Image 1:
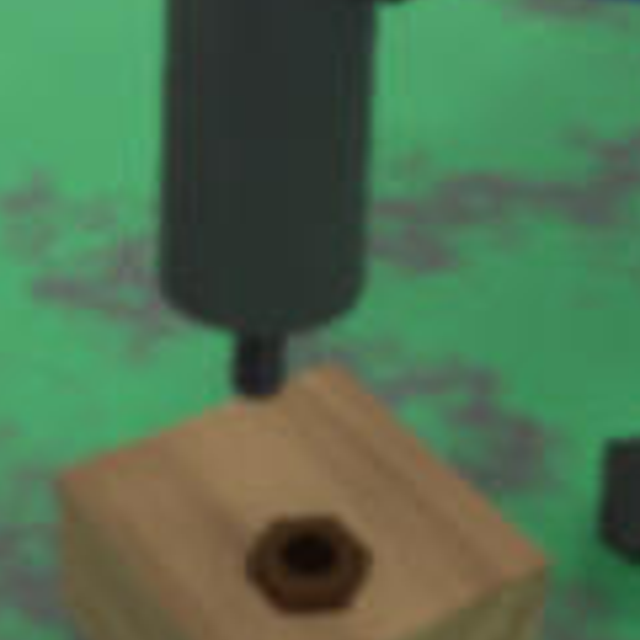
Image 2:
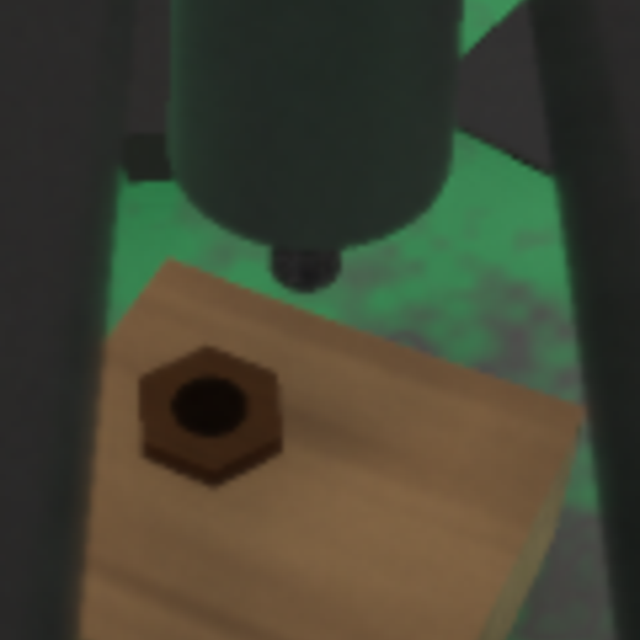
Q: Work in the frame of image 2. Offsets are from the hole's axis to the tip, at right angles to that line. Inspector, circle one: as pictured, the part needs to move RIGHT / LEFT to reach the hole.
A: Left

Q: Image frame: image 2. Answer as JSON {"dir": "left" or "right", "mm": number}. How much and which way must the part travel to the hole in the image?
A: {"dir": "left", "mm": 8}

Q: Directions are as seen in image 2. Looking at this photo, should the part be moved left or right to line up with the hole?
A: It should be moved left.
